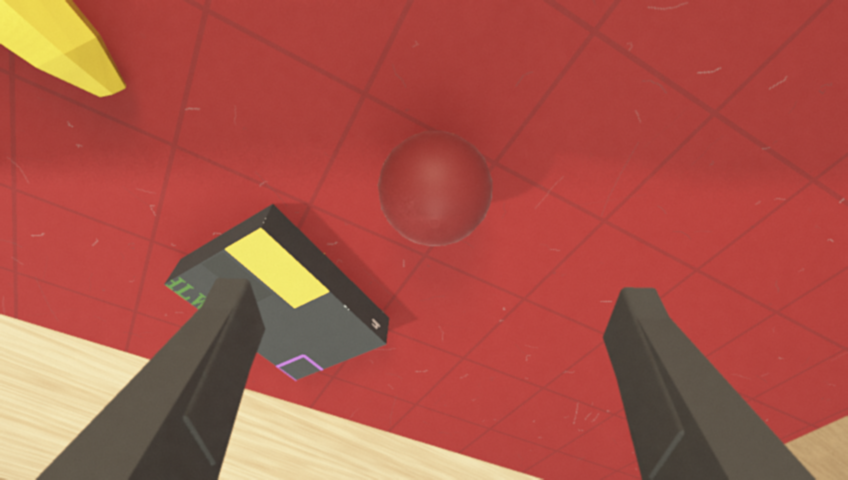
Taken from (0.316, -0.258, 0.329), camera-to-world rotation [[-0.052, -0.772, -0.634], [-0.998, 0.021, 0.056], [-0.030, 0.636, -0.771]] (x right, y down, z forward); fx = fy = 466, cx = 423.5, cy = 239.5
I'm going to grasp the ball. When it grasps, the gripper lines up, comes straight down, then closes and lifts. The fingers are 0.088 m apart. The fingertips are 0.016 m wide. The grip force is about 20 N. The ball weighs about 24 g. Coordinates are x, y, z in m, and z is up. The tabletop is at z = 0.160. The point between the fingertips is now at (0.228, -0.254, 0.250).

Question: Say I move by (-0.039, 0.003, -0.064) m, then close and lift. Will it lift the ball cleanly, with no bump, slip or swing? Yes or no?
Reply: No

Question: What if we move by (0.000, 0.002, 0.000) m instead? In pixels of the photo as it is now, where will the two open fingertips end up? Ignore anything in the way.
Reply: (250, 305) and (601, 313)

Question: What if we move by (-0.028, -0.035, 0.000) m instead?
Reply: (404, 369) and (716, 378)

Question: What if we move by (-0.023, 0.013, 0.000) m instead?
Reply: (236, 360) and (545, 368)
